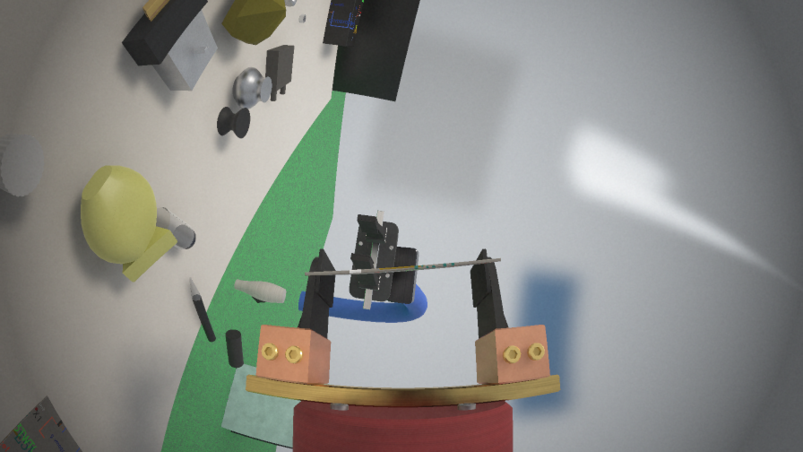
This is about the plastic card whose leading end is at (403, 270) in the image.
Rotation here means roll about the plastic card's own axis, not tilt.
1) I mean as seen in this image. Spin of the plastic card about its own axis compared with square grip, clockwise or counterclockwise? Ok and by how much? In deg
counterclockwise, 4°

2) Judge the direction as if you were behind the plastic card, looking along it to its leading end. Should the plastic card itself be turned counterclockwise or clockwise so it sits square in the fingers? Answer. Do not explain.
clockwise

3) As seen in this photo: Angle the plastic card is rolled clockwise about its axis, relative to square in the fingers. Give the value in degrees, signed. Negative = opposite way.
-4
